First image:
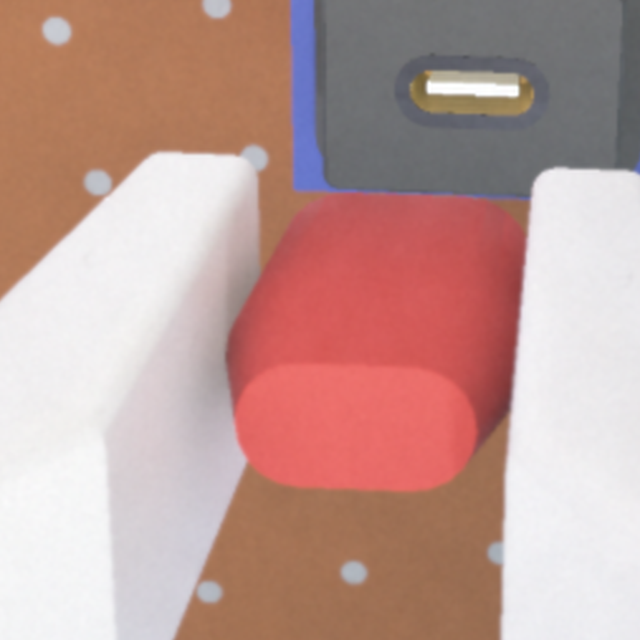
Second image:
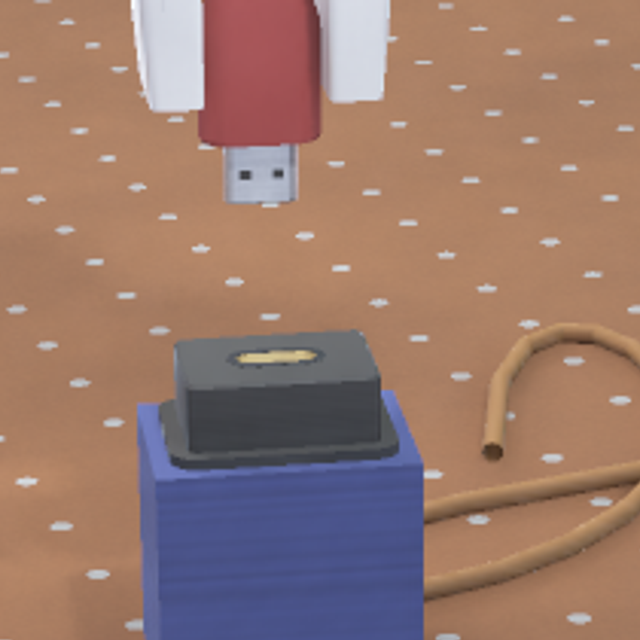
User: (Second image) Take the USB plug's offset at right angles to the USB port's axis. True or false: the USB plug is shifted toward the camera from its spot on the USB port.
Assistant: True

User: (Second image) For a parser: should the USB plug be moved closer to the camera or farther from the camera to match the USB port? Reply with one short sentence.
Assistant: It should be moved farther from the camera.

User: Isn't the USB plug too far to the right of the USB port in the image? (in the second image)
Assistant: No

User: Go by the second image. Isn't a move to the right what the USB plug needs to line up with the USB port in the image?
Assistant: Yes

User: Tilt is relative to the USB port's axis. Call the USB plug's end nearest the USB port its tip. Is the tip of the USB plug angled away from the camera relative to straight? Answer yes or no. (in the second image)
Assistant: no

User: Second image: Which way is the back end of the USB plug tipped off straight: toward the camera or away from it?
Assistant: The back end is tipped away from the camera.
